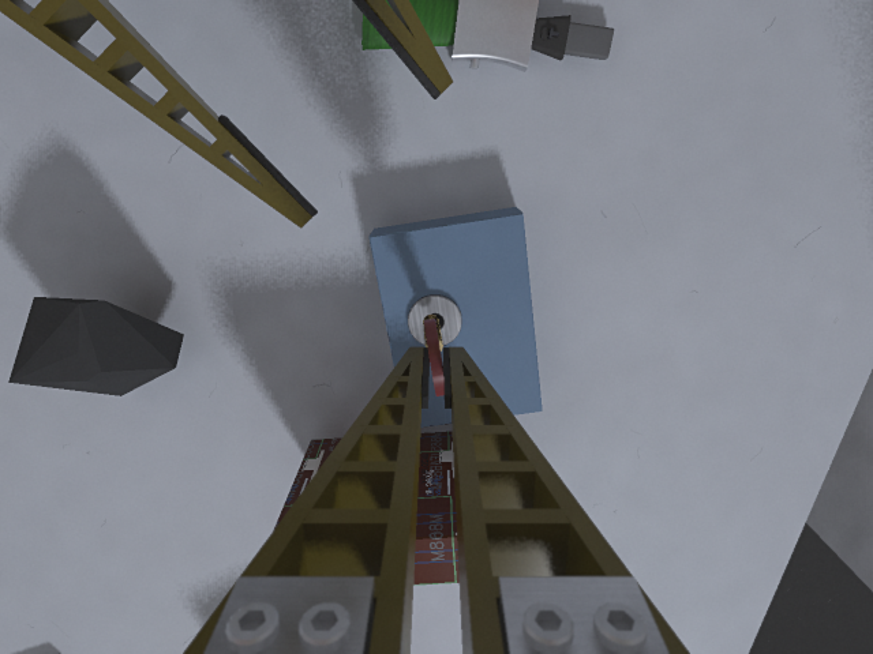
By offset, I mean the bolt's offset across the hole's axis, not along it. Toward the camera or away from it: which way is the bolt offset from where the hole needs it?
Toward

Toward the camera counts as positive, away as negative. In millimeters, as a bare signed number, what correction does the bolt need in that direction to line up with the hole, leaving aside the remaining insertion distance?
-2.3

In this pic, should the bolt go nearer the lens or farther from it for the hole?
Farther

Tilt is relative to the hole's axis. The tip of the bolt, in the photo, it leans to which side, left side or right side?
left

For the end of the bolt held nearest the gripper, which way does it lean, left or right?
right

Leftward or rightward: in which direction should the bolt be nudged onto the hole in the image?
Rightward

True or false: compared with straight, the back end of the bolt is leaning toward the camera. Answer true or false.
false

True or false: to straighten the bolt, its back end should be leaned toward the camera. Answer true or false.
true
